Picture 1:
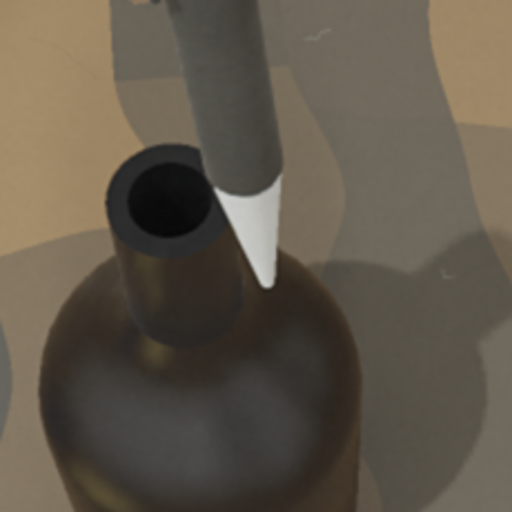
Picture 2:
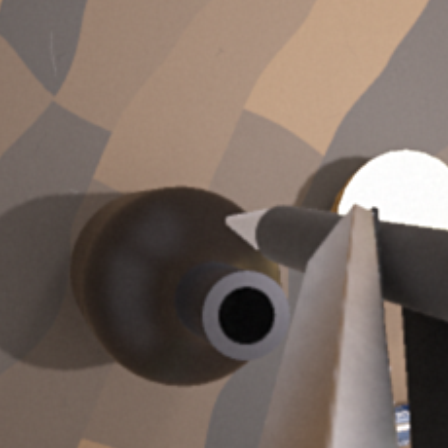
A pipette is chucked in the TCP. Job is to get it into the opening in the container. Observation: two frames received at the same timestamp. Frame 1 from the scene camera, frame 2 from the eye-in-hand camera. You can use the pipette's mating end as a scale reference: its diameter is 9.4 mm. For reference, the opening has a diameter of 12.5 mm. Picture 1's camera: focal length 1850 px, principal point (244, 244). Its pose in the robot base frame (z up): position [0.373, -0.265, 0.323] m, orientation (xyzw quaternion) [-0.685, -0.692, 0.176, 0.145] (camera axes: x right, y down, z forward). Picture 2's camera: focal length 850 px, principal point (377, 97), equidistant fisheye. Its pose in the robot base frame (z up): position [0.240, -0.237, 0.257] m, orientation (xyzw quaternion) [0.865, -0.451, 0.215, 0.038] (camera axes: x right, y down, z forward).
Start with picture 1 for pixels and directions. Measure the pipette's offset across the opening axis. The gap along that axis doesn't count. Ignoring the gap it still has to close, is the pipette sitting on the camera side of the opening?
Yes
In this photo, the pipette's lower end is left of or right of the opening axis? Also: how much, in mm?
13 mm right
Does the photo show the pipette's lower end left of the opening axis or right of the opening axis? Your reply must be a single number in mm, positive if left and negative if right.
-13
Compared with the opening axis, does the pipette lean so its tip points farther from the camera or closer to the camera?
Closer
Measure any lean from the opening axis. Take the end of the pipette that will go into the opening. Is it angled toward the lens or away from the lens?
Toward the lens
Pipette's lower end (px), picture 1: (267, 281)
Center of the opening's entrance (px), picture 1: (169, 199)
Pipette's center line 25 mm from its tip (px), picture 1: (250, 193)
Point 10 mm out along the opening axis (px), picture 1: (164, 167)
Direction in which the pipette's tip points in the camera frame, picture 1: [0.10, 0.47, 0.88]
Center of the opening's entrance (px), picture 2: (246, 315)
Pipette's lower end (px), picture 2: (230, 220)
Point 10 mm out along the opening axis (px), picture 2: (259, 321)
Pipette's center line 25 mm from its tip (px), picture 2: (268, 230)
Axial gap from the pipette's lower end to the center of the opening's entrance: 3 mm
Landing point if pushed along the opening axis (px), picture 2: (226, 220)
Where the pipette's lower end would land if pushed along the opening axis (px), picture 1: (268, 289)
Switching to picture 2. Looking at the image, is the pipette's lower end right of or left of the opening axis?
Left
